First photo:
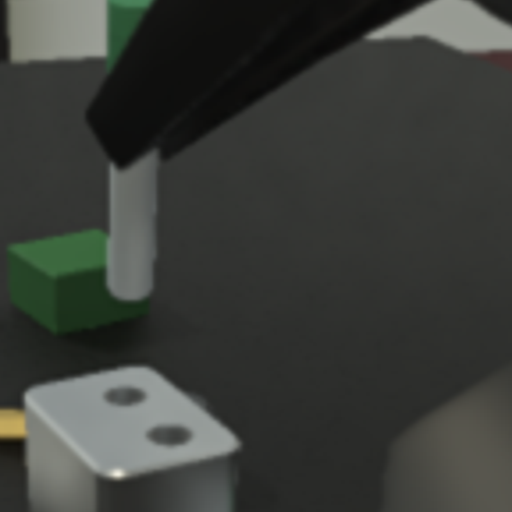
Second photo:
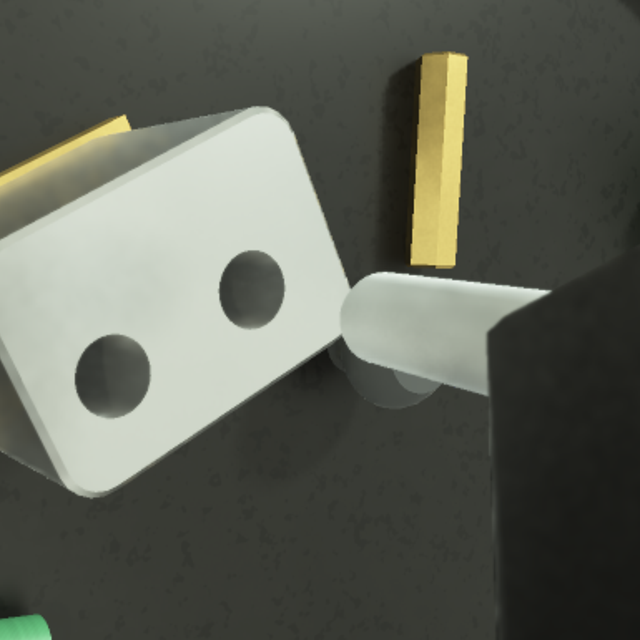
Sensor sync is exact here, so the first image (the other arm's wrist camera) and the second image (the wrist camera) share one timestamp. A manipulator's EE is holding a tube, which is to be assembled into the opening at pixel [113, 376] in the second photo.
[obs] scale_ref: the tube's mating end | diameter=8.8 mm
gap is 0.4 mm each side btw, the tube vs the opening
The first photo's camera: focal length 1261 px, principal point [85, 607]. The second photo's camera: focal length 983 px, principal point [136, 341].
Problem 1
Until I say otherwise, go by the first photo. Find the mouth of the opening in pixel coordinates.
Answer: [169, 435]
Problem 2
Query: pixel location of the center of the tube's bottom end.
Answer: [130, 289]
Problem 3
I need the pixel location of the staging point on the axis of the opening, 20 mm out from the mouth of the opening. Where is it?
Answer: [171, 341]
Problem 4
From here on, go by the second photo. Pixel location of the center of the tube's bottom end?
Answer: [376, 317]
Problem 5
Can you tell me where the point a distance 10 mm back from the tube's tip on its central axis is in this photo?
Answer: [437, 329]
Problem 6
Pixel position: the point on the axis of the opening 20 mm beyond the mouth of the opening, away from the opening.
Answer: [210, 404]
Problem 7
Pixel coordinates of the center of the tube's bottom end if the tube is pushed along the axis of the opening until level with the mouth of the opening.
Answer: [233, 300]
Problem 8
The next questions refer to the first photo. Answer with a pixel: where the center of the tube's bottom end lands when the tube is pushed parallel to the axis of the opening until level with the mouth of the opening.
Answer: [130, 401]
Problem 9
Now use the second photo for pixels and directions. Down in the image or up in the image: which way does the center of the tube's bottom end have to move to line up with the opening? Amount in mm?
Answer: Down, 11.1 mm
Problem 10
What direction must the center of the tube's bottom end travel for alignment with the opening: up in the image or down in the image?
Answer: Down
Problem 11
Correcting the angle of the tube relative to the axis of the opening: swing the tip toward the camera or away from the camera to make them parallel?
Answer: Toward
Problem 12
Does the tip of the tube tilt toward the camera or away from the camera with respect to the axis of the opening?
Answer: Away
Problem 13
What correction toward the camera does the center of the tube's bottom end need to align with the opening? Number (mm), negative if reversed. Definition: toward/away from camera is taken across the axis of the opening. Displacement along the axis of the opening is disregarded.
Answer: 13.9
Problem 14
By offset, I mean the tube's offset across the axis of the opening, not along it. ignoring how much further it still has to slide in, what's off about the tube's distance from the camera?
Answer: it's too far
